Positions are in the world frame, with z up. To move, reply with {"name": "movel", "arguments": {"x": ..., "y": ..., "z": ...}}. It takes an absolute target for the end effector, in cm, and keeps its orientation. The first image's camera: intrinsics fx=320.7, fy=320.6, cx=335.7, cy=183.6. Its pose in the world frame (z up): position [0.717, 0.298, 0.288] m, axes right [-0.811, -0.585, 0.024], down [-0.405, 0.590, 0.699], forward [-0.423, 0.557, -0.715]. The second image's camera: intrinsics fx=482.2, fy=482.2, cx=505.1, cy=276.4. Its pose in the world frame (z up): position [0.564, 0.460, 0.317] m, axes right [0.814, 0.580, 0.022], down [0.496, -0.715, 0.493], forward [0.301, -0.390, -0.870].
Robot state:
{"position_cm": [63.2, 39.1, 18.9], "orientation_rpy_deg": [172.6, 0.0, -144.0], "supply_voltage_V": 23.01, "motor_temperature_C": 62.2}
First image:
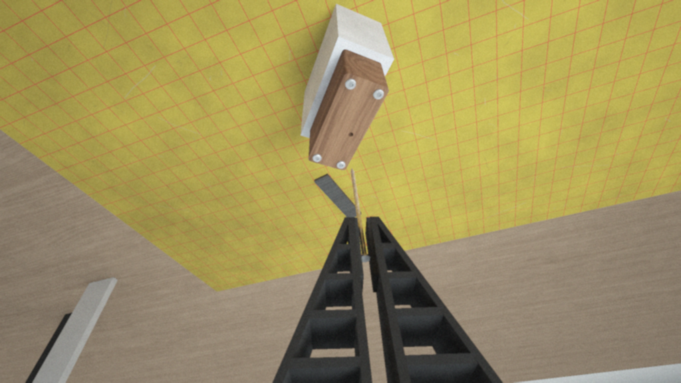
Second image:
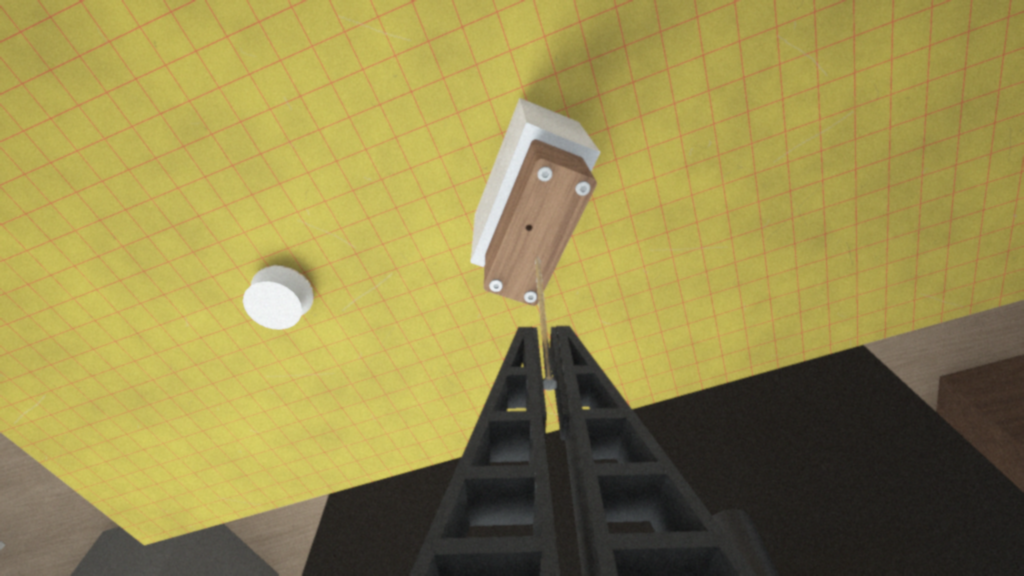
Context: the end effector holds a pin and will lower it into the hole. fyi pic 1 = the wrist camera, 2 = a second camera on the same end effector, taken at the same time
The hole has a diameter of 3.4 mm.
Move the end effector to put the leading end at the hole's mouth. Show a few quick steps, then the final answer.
Now at [63.2, 39.1, 18.9]
Move by [0.0, -0.2, -3.3]
x: 63.2 + 0.0 = 63.2
y: 39.1 - 0.2 = 38.9
z: 18.9 - 3.3 = 15.6
=> {"name": "movel", "arguments": {"x": 63.2, "y": 38.9, "z": 15.6}}
